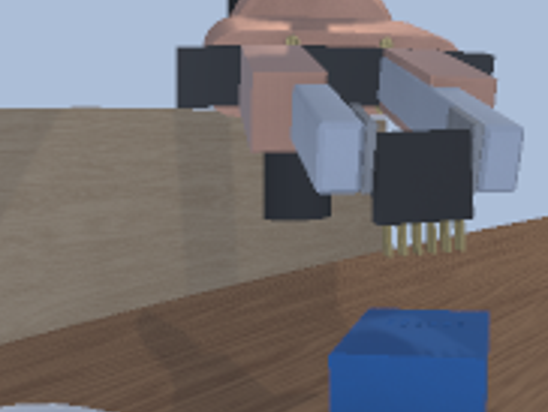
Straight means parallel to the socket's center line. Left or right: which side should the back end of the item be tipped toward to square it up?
Right
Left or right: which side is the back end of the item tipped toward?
Left
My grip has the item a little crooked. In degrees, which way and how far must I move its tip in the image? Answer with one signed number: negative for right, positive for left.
3°
